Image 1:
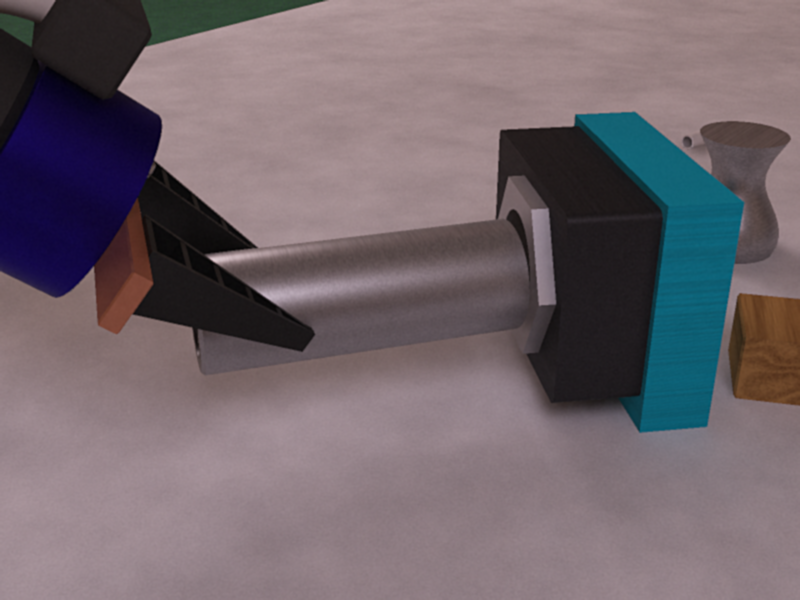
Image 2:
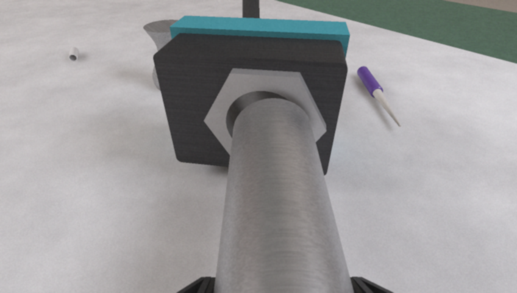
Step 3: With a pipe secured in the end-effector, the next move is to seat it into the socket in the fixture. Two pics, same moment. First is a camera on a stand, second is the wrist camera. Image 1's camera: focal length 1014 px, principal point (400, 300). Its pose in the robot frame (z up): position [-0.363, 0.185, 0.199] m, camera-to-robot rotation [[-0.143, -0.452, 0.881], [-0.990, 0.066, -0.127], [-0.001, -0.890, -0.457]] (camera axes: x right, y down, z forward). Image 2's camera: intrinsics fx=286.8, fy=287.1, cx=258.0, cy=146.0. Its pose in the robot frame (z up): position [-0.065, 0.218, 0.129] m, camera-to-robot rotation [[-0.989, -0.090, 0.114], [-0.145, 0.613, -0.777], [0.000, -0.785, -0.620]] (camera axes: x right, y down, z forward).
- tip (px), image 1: (507, 273)
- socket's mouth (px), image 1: (515, 264)
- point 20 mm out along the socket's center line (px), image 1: (459, 268)
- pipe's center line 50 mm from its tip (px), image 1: (368, 292)
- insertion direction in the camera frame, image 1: [0.99, -0.07, 0.13]
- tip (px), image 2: (272, 132)
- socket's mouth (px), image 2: (263, 125)
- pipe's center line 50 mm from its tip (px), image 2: (277, 214)
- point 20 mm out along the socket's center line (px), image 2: (257, 150)
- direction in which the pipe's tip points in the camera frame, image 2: [0.00, -0.62, 0.78]
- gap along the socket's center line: 4.0 mm
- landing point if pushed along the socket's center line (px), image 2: (273, 128)
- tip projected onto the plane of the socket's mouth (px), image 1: (518, 273)
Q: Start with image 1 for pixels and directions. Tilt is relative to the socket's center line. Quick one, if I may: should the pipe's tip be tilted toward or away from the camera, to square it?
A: Toward
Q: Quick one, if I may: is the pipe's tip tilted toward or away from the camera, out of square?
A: Away
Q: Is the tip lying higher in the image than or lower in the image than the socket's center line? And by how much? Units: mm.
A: lower, 3.0 mm
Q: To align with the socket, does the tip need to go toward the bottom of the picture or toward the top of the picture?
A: up
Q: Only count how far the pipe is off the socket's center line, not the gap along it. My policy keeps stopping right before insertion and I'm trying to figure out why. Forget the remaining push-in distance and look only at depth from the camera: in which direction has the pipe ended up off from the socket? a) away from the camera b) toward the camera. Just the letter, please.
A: b
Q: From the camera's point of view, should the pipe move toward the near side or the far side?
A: Toward the far side.
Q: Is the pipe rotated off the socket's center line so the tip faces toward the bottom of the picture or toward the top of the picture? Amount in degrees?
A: up, 4 degrees
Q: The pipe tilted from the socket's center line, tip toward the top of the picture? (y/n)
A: yes
